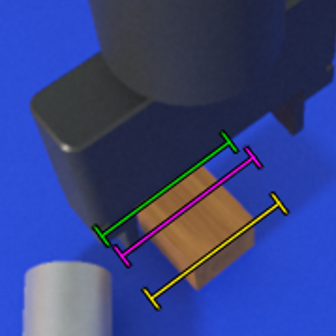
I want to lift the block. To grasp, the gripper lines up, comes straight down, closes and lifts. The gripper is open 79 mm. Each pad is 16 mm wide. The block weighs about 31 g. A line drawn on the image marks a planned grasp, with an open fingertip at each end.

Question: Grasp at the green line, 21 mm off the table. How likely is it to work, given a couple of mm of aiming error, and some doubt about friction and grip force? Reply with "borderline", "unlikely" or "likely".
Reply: likely
